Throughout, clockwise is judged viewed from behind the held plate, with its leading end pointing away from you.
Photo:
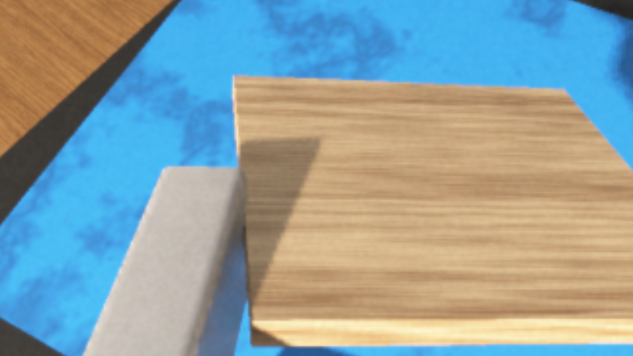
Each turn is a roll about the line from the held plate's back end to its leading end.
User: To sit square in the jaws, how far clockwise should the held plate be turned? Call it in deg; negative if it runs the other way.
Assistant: -5
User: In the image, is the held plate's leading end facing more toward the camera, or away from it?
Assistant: away
